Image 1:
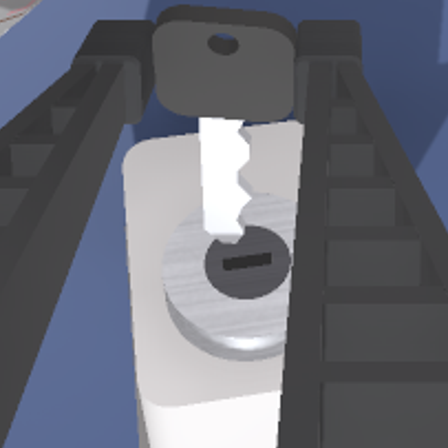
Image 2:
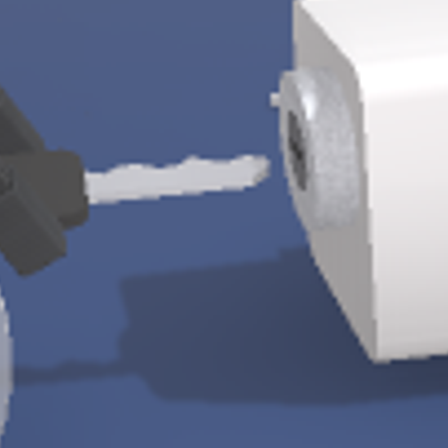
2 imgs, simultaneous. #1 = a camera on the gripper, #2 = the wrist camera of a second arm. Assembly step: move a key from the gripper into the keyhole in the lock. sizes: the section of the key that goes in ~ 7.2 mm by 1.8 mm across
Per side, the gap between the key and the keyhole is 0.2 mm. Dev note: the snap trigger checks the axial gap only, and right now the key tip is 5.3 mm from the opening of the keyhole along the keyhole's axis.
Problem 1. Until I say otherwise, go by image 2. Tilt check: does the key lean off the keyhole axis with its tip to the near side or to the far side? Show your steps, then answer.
If it were straight, the key would be seen about 81° from end-on
It's seen about 82° from end-on
Its back end leans 82 - 81 = 1° to the far side, so its tip points to the near side
Answer: near side
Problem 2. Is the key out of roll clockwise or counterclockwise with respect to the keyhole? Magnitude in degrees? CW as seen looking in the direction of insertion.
clockwise, 14°
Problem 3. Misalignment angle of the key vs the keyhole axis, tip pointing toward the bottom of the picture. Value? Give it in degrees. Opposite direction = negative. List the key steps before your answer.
Tip at (267, 166)
30 mm back along its center line: (80, 186)
If it were straight, that would be at (80, 189)
The difference has a component of 3.1 px toward the top of the picture
At about 6.17 px/mm, that's 3.1 / 6.17 = 0.5 mm
Its back end leans asin(0.5 / 30) = 1° that way, so its tip points toward the bottom of the picture
Answer: 1
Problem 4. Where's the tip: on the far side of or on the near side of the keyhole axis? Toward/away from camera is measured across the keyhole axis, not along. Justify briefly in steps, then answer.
Image 2: tip at (267, 166), keyhole at (297, 151)
Image 1: tip at (229, 237), keyhole at (247, 261)
Let g be the gap along the axis, d the offset away from image 2's camera, and s the offset downward in image 2
s ≈ 1.9 mm
In image 2 it looks 4.9 mm out along the axis: 0.98 g + 0.18 d = 4.9
In image 1 it looks -2.4 mm across the axis (right is positive): 0.9 d - 0.44 s = -2.4
Solving: g = 5.3 mm, d = -1.7 mm
Answer: near side
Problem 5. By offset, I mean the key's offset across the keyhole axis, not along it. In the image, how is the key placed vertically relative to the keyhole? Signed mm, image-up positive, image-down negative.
-1.9 mm
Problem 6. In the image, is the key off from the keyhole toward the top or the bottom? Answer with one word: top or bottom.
bottom
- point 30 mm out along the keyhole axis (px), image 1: (238, 135)
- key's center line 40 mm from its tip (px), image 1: (225, 55)
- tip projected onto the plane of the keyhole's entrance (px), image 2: (301, 162)
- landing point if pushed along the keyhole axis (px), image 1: (231, 258)
